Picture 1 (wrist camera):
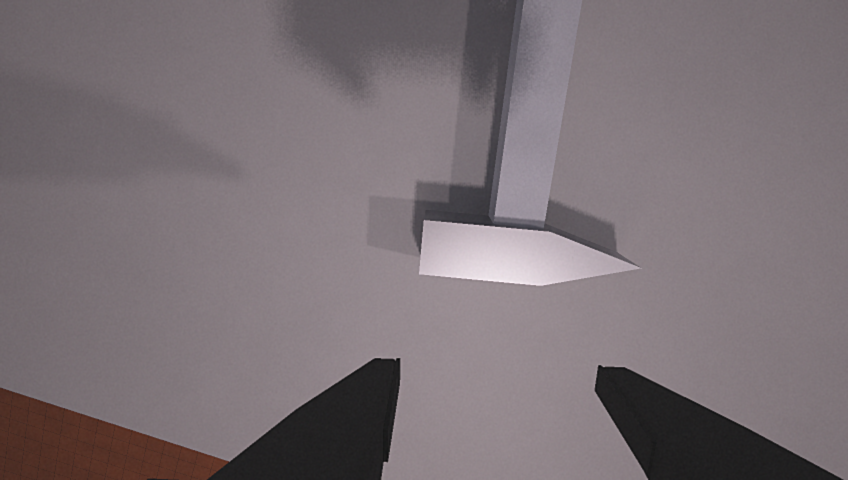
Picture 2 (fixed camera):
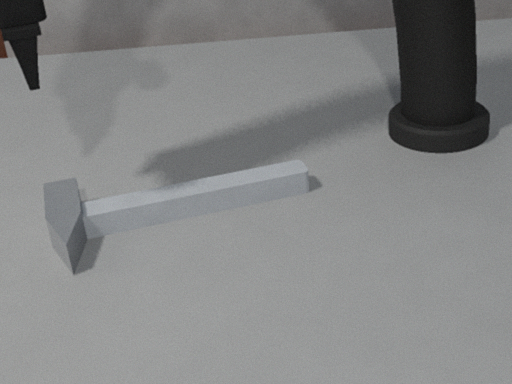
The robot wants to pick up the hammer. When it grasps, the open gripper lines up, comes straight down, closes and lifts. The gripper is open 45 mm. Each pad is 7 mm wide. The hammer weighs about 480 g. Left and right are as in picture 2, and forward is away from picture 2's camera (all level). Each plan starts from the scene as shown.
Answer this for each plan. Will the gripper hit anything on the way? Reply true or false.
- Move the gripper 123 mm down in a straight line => true
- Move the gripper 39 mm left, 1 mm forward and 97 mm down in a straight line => false
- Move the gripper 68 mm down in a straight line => false
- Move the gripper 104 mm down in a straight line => true
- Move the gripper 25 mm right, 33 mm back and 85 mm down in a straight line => false
